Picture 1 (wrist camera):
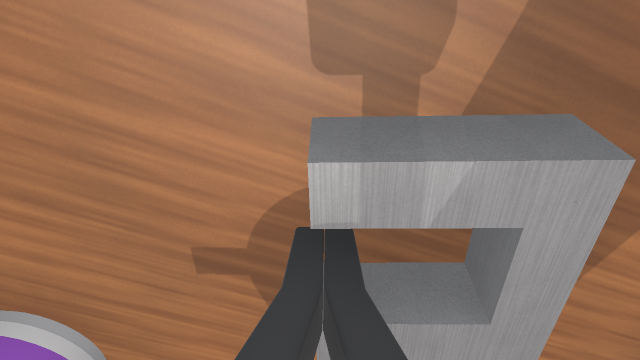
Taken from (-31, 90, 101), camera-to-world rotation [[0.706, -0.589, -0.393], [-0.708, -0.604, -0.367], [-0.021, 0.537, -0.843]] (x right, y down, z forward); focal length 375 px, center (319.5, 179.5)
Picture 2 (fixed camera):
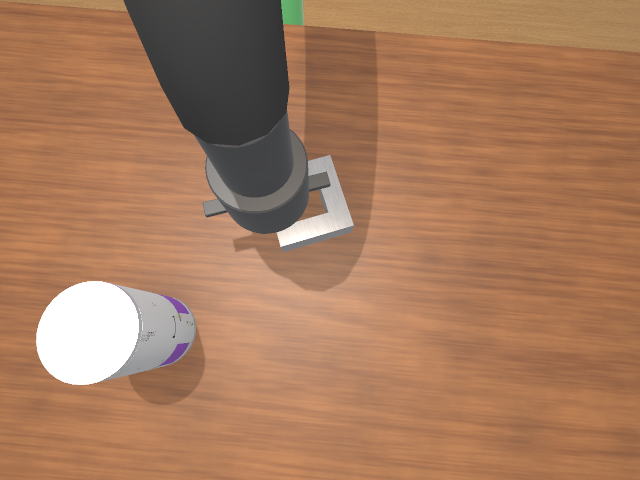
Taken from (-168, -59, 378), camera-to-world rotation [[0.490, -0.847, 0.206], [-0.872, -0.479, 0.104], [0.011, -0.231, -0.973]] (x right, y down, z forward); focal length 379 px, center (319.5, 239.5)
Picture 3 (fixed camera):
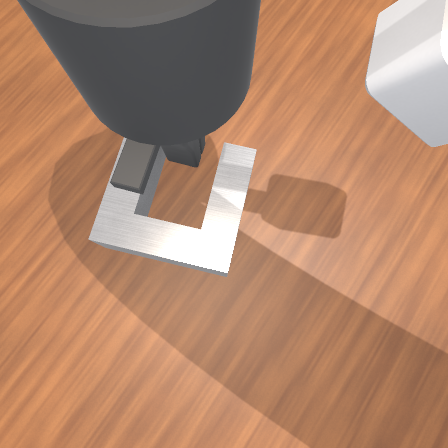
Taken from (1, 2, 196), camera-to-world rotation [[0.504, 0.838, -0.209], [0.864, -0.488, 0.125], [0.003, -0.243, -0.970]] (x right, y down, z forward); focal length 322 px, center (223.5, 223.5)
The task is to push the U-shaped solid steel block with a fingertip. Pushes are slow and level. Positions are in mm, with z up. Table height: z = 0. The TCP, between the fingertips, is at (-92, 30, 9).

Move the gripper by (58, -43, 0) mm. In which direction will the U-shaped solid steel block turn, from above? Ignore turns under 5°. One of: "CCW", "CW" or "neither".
neither

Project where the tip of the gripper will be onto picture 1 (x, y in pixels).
(554, 229)

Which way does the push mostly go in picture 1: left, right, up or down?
right
